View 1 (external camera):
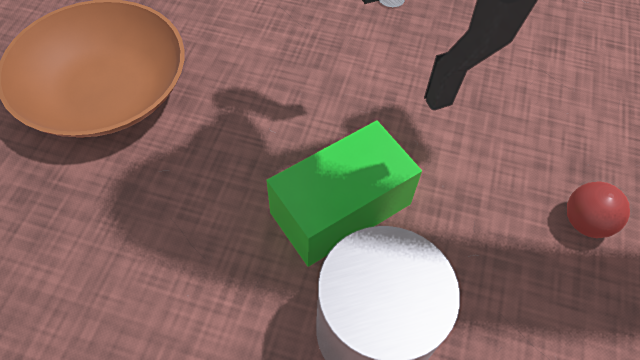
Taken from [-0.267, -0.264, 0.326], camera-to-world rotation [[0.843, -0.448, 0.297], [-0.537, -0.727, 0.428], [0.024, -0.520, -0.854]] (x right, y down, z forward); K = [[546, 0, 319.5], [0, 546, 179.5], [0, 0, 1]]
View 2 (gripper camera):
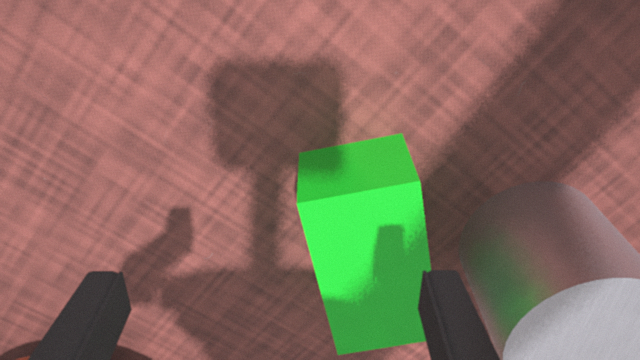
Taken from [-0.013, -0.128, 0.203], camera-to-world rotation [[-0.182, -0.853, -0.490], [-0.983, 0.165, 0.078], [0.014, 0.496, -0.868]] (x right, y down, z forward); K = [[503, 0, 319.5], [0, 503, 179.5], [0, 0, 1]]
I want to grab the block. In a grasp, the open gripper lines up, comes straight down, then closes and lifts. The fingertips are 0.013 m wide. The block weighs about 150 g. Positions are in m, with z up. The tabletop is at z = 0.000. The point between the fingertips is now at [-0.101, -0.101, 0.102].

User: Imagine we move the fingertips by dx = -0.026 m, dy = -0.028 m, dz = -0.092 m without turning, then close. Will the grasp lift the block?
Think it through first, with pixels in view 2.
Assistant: Open fingertips: [276, 181] and [449, 181]
Their height above the table: 0.010 m
Way in: clear.
The fingers overlap it by 0.033 m from their tips.
Width at the pads: 0.049 m
Once gripped, the pads press on it about 10° from head-on.
Weight: about 150 g
Center of mass: [369, 246], 0.028 m horizontally from the middle of where it's gripped
The pads can hold that.
Answer: Yes.
